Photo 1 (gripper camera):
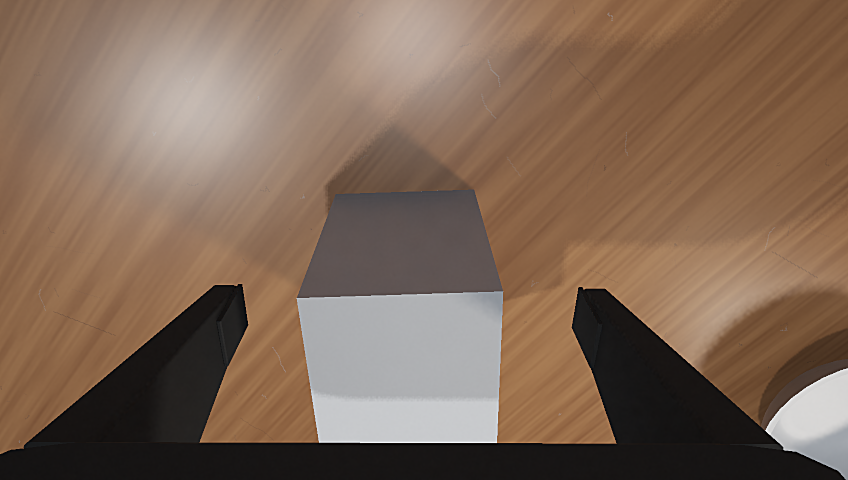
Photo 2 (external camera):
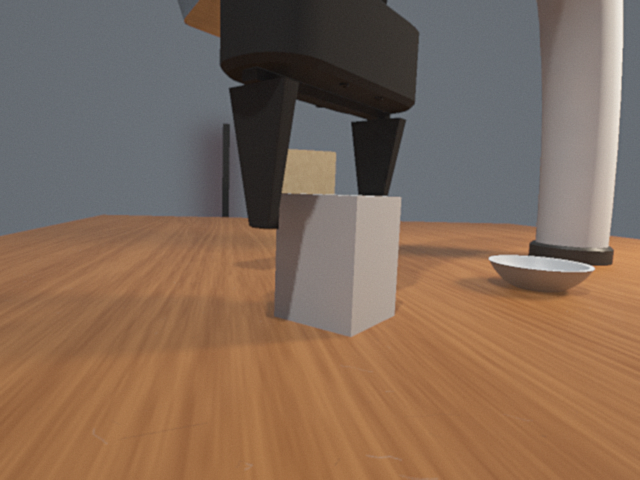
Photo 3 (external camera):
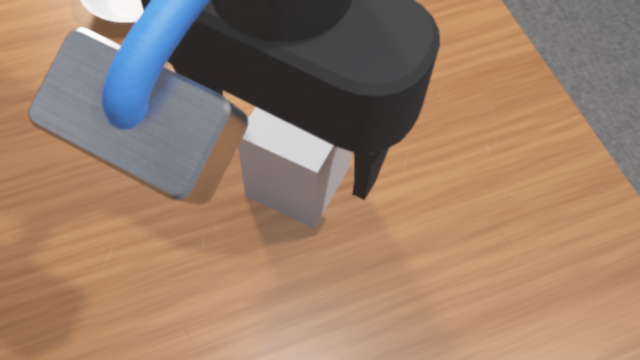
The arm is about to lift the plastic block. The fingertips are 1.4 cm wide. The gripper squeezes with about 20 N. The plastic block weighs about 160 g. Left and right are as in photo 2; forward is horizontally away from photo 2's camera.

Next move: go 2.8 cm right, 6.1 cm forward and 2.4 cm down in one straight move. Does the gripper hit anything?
Yes.
